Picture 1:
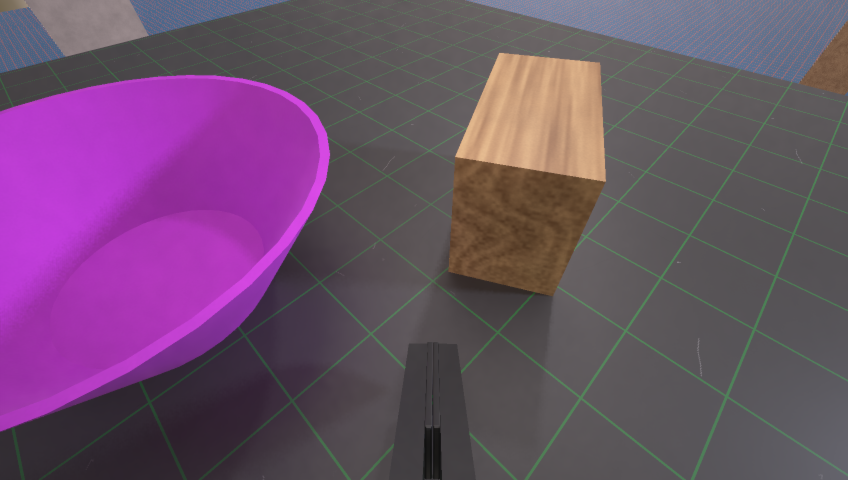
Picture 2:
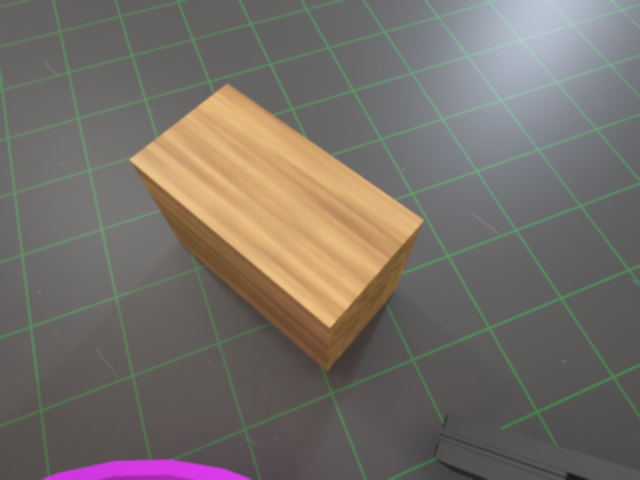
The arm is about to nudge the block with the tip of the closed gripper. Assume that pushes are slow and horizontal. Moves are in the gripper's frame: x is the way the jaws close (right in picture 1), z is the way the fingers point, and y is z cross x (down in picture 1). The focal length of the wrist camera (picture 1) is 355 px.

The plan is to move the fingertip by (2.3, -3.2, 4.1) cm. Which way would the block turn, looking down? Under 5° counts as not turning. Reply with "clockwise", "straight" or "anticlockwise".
straight

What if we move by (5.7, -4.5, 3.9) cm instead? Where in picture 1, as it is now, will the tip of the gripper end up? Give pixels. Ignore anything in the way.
(569, 213)

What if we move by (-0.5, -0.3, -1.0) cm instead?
(417, 367)

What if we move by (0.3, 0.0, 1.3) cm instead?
(441, 343)
